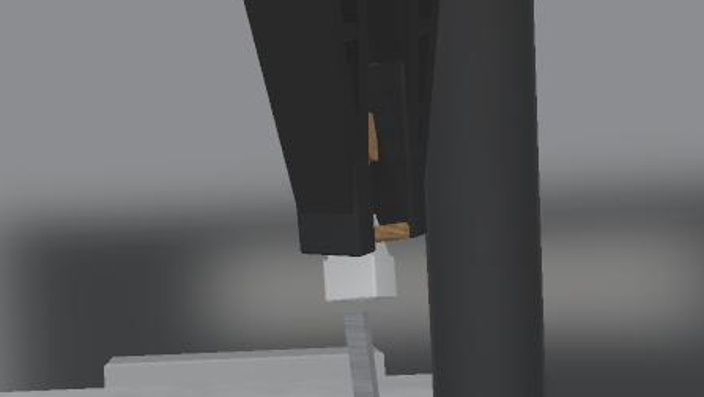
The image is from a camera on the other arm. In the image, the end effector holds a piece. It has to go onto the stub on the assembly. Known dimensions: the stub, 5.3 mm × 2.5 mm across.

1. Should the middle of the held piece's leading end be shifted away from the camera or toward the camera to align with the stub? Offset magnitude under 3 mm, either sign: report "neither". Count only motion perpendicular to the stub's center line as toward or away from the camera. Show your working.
Leading end at (361, 299), stub at (355, 310)
Gap along the axis ≈ 5.7 mm
Pushed straight on, it lands at (364, 325)
Its miss has a component of 15.4 px toward the camera
Scale that way ≈ 1.03 px/mm
Offset = 15.4 / 1.03 = 15.0 mm
Answer: Away
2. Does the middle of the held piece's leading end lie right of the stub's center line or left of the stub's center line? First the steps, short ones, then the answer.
Leading end at (361, 299), stub at (355, 310)
Gap along the axis ≈ 5.7 mm
Pushed straight on, it lands at (364, 325)
Its miss has a component of 7.0 px right
Scale that way ≈ 4.54 px/mm
Offset = 7.0 / 4.54 = 1.5 mm
Answer: Right
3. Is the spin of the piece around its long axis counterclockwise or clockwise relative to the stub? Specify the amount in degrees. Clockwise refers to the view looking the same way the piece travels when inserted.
Counterclockwise, 3 deg
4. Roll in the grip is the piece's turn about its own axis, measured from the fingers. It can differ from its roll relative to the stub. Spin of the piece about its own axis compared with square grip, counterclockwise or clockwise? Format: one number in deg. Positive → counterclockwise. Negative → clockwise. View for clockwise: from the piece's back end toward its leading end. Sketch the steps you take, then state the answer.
Across its leading end, its midline runs from (336, 301) to (387, 297)
Square in the fingers, that would run from (338, 301) to (385, 297)
So it's rolled about 7° counterclockwise
Answer: +7
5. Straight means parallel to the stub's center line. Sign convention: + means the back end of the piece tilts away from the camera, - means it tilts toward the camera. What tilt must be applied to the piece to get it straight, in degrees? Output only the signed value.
-15
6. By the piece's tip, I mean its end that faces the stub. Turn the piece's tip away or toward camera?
away
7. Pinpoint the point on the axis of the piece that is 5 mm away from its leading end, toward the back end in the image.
(359, 276)
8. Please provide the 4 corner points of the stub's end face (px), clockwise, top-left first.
(342, 312), (348, 309), (368, 309), (362, 312)
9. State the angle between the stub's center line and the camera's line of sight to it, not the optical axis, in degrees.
77 deg
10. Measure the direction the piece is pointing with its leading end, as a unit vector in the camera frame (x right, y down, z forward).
[0.06, 1.00, -0.08]
